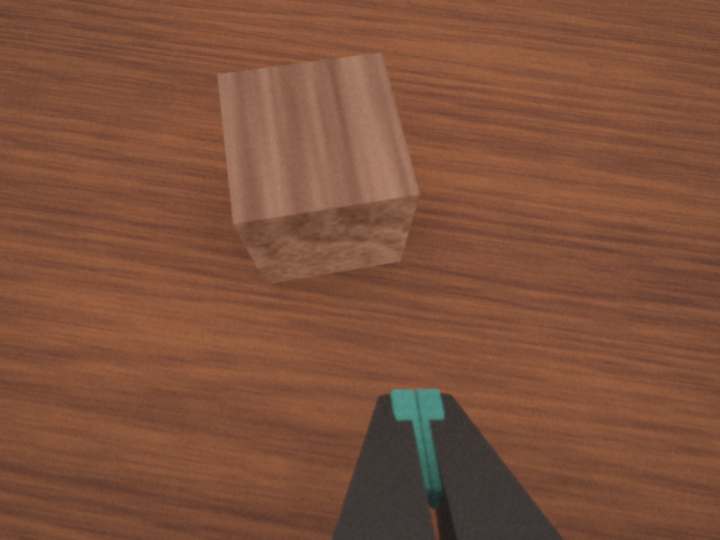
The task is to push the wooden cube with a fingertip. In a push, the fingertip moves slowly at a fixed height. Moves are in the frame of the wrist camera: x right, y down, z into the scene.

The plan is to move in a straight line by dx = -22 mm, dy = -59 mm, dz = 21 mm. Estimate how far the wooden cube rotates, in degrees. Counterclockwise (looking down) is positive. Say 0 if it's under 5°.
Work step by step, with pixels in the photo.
The push goes from (413, 398) to (332, 180).
In the photo, it goes mostly up.
The center of mass is at (319, 178). Projected to the push's height, it's at (315, 148).
The push's line passes through the center of mass.
Pushing up, through the center of mass, slides it with almost no turn.
Answer: 0
